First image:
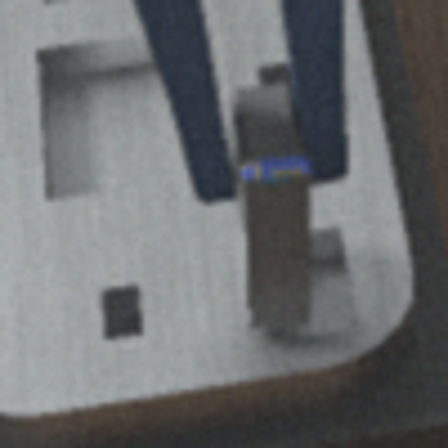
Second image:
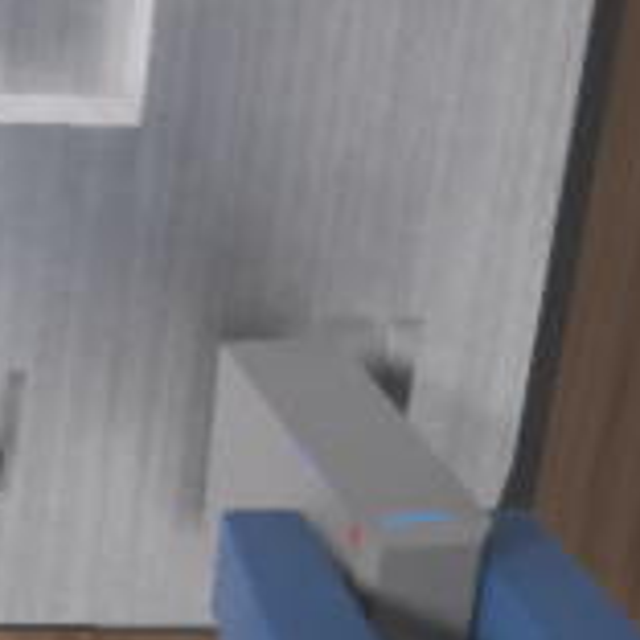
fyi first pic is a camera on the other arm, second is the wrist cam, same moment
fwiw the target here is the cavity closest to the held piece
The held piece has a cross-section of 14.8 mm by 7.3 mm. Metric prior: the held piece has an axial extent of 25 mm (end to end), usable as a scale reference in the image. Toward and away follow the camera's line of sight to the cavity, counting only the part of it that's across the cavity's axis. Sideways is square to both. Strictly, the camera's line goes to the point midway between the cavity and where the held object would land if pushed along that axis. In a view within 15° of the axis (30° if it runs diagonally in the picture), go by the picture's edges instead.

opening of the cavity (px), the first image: [310, 281]
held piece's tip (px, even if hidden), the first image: [271, 285]
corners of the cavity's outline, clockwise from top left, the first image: [263, 237], [340, 225], [358, 327], [278, 340]
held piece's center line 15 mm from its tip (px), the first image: [269, 189]
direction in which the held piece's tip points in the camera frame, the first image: [-0.02, 0.73, 0.68]
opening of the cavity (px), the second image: [330, 438]
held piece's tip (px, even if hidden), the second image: [261, 441]
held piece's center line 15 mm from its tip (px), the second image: [350, 561]
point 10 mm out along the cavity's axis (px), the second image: [373, 515]
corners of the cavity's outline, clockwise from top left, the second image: [273, 314], [422, 317], [384, 557], [241, 554]
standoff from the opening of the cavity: 0.5 mm
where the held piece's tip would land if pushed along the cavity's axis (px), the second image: [259, 438]
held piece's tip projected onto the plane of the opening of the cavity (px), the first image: [272, 288]
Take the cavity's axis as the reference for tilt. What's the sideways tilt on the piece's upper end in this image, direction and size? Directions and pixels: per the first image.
Right, 6°
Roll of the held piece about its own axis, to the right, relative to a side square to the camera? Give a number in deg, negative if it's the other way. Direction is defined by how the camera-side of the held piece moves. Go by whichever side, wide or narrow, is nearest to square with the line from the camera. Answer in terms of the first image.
7
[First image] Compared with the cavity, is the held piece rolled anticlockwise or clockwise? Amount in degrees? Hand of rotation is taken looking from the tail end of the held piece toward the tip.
2 degrees anticlockwise
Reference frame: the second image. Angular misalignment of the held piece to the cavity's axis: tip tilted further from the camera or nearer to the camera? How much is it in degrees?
3 degrees nearer
